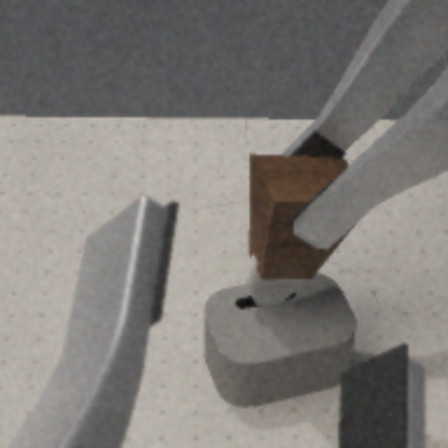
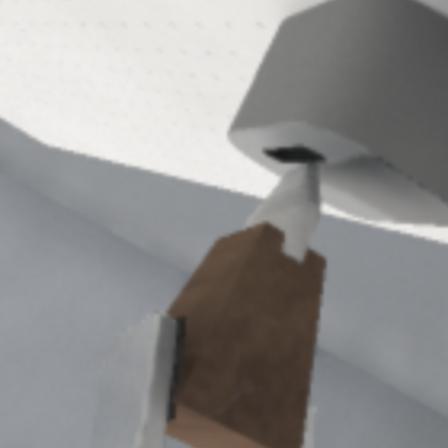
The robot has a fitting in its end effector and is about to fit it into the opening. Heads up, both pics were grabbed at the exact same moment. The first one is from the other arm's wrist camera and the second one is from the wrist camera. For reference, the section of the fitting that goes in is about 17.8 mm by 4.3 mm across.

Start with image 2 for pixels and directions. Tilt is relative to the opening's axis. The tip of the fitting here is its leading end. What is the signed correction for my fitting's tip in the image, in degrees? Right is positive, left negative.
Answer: 3.5°
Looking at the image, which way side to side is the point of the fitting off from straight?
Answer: Left
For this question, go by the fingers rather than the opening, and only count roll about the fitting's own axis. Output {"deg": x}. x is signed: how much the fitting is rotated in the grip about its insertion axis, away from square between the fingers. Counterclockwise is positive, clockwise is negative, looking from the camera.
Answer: {"deg": 9.6}
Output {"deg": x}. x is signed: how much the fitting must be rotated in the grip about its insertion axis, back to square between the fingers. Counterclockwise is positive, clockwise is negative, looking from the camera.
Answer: {"deg": -9.6}
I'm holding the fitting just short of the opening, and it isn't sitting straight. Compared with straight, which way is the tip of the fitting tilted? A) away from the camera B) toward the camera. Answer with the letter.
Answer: A
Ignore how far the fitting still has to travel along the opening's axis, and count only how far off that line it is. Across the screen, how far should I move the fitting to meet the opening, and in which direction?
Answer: 2.2 mm to the left
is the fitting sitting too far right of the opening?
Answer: yes
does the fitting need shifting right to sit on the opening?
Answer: no
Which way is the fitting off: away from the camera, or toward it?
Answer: away
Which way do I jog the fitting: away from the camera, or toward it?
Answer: toward
